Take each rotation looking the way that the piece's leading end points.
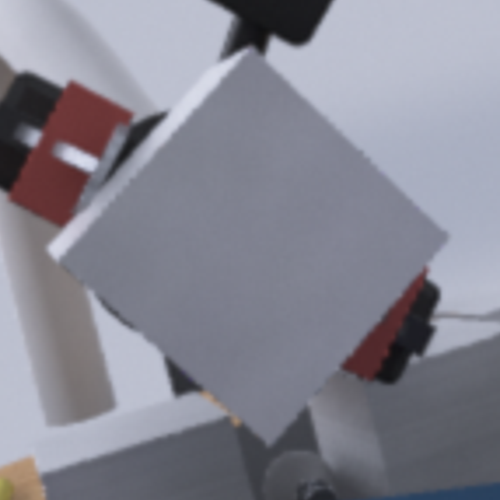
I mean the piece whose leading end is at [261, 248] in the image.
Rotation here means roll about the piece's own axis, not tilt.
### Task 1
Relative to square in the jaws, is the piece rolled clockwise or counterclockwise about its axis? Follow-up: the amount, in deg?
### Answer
Counterclockwise, 15 deg
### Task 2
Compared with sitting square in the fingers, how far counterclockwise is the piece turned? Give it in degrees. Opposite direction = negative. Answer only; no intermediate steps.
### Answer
15
